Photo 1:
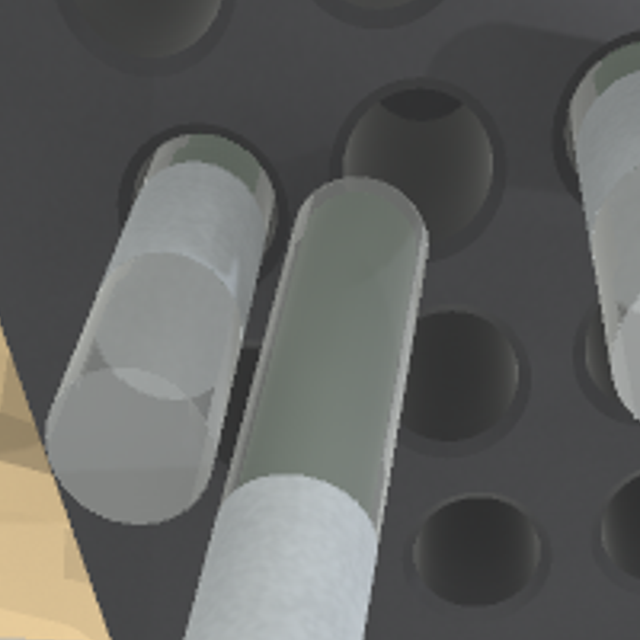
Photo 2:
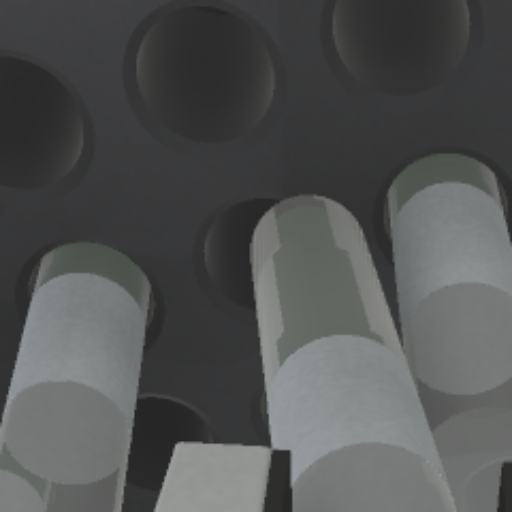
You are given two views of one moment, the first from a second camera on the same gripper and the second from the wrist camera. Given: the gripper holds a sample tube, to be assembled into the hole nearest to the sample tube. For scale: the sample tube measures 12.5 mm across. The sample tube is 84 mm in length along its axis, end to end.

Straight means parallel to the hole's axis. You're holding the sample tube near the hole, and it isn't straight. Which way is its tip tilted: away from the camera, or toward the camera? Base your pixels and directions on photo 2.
away
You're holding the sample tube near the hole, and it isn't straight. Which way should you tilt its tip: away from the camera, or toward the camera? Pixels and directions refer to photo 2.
toward
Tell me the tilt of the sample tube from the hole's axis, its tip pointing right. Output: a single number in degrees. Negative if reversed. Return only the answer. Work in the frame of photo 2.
-3
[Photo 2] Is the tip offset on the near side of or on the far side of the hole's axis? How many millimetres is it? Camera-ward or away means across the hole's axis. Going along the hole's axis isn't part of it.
4 mm to the near side
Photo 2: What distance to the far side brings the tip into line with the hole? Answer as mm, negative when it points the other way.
4
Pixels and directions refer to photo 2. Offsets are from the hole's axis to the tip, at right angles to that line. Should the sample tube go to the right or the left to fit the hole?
It should go to the left.
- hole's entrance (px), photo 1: (417, 174)
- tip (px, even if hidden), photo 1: (361, 237)
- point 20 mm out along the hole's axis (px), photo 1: (413, 258)
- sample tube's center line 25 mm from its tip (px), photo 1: (325, 403)
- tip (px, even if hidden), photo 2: (308, 251)
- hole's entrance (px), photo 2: (266, 262)
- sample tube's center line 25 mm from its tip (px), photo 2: (327, 334)
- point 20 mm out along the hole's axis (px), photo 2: (265, 358)
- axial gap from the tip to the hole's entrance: 5 mm
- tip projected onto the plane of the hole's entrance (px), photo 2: (308, 228)
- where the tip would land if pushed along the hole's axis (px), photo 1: (363, 215)
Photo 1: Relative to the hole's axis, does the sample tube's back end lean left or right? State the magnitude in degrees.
4 degrees left
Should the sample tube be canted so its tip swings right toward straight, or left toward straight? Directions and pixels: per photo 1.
Left
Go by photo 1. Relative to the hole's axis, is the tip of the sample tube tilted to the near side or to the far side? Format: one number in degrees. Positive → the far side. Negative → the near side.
-10
